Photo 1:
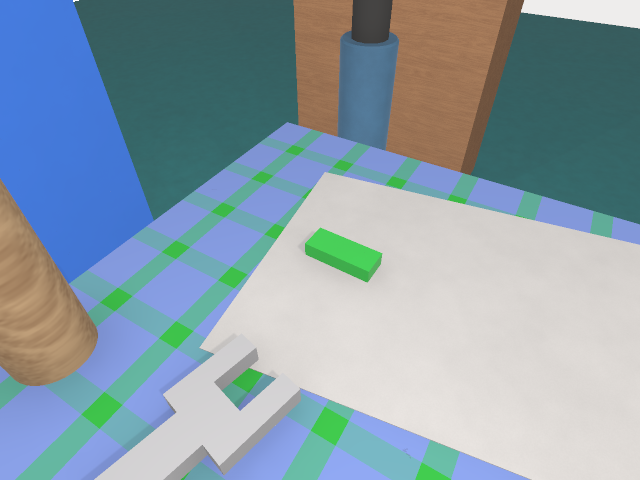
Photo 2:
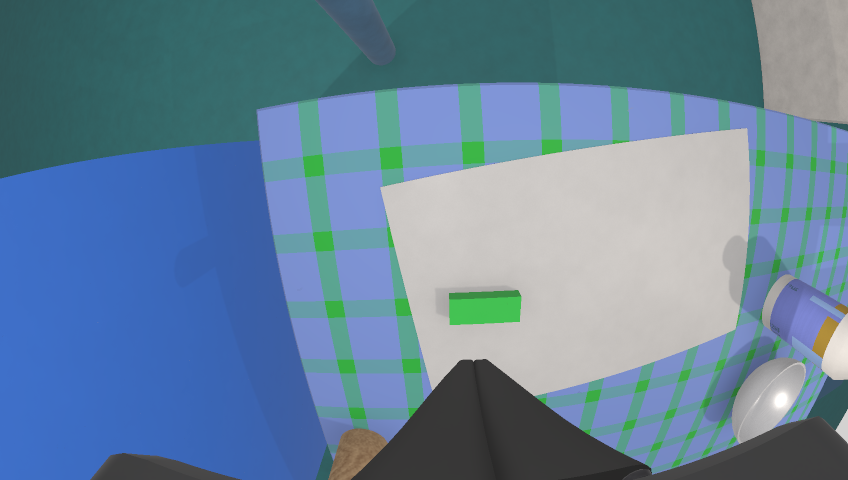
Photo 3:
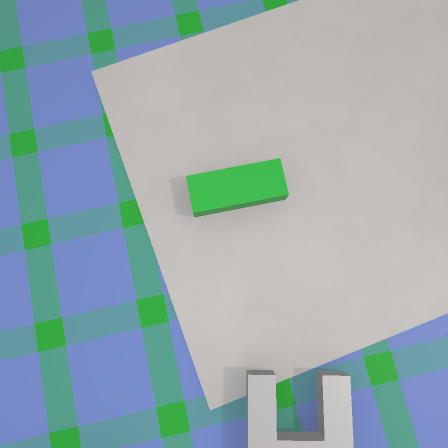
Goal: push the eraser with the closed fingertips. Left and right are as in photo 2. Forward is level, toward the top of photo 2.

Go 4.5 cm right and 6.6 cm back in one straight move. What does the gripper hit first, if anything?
Nothing
